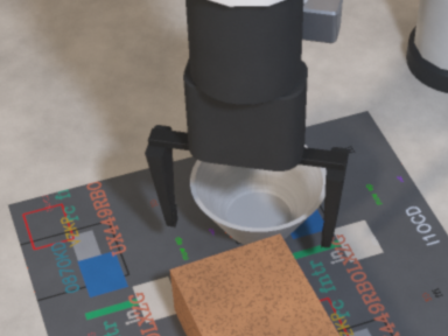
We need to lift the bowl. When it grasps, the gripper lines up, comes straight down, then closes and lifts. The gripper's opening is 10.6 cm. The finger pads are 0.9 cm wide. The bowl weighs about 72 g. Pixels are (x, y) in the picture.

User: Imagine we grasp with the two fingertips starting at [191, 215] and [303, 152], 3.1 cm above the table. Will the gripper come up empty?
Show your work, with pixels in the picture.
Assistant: Way in: clear.
The fingers overlap it by 1.2 cm from their tips.
Width at the pads: 9.8 cm
Once gripped, the pads press on it about 10° from head-on.
Weight: about 72 g
Center of mass: [259, 201], 1.2 cm horizontally from the middle of where it's gripped
The pads can hold that.
Answer: No
